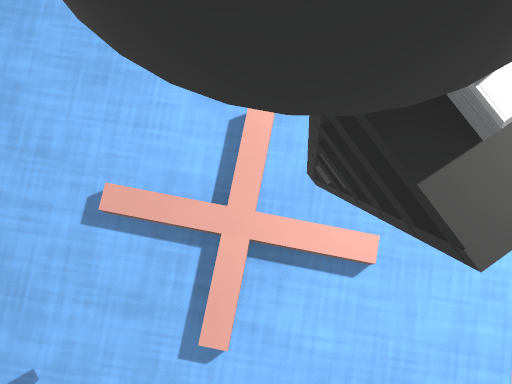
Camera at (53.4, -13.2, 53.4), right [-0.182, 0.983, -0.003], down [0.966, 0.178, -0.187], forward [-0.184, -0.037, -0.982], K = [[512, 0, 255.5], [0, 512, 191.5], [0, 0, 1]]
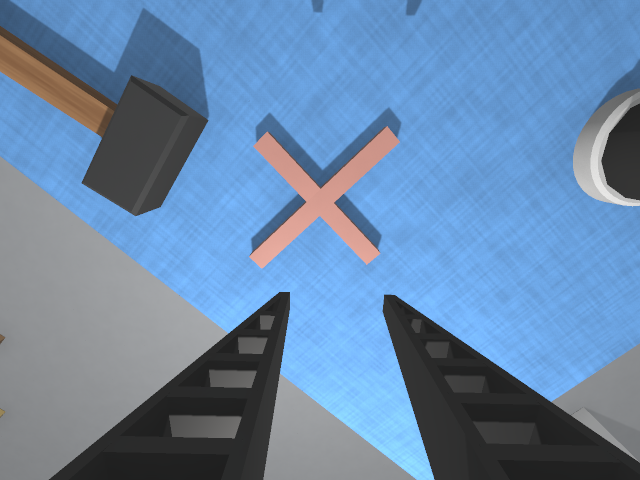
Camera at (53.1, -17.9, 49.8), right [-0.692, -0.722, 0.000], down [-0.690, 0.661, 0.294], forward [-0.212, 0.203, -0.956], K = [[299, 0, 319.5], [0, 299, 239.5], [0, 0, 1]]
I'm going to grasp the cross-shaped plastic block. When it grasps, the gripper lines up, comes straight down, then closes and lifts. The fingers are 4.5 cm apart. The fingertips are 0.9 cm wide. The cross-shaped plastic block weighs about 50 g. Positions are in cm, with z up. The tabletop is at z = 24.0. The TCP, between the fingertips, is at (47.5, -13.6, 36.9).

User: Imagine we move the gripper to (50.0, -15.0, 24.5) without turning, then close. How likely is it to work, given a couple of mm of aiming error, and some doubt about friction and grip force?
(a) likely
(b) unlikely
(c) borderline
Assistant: a
